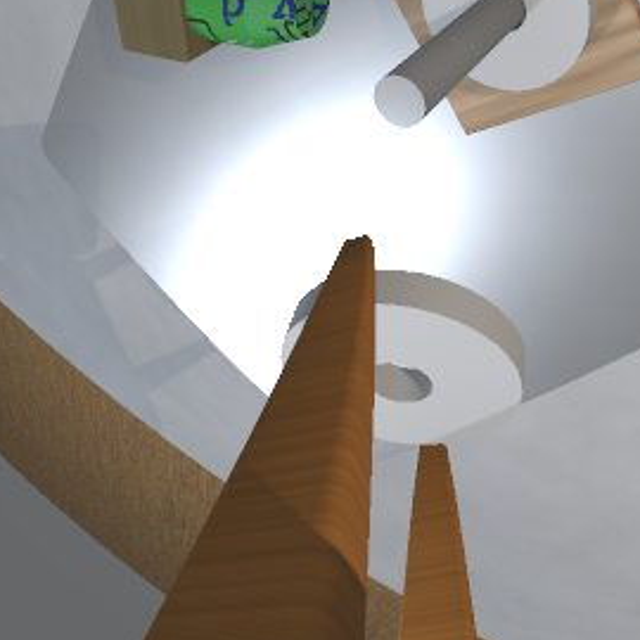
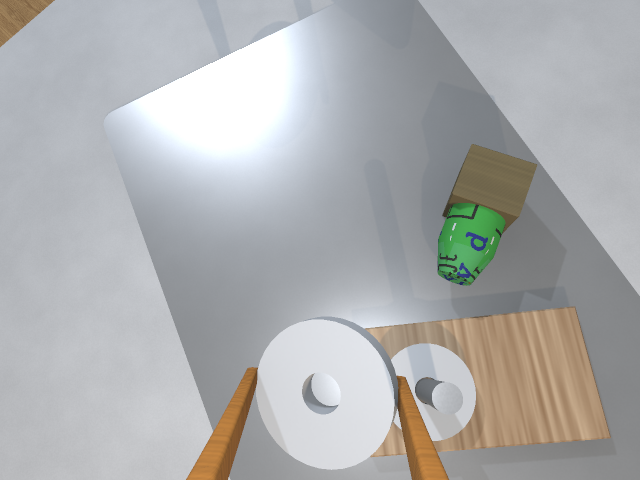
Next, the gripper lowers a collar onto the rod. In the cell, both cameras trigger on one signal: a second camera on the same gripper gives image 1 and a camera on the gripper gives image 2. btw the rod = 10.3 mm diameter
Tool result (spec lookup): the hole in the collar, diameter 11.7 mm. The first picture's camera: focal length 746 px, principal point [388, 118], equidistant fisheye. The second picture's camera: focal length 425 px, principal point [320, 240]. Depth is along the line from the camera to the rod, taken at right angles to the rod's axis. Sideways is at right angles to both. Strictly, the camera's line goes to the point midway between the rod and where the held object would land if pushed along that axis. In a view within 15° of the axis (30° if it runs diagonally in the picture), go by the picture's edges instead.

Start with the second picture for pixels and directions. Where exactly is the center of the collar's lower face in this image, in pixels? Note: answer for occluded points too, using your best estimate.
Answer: [329, 386]
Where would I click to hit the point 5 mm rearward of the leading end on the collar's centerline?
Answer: [324, 390]
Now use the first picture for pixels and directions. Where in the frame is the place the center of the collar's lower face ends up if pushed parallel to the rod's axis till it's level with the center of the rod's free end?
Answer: [457, 277]
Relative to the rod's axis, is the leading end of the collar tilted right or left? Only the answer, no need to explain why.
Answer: Left
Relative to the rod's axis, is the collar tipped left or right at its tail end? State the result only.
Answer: Right
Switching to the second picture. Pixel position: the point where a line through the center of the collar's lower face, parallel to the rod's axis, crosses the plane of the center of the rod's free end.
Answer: [335, 383]
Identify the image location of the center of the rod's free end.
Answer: [447, 398]
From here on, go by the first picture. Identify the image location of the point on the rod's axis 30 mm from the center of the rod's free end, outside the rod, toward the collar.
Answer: [303, 187]
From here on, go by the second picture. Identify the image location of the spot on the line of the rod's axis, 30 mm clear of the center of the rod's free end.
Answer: [466, 405]
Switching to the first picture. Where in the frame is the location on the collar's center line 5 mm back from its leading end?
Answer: [401, 371]
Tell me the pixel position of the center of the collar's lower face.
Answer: [406, 349]
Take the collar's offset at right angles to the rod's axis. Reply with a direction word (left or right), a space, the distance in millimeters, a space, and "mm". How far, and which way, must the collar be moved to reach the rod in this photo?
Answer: left 29.4 mm
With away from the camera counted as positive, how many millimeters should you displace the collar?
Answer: -24.3 mm
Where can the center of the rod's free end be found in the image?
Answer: [398, 101]
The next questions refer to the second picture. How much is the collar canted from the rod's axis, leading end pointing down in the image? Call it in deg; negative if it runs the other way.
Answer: -13
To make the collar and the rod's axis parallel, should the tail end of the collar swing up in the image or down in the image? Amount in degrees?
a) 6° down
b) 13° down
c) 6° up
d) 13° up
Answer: d
